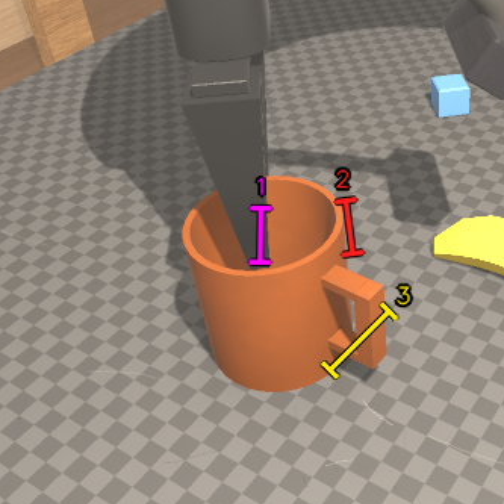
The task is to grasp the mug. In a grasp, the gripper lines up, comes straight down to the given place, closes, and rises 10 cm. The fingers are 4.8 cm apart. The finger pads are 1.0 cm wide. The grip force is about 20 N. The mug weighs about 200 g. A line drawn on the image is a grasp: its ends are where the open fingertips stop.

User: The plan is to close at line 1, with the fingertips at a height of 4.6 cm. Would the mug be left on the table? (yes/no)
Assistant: no
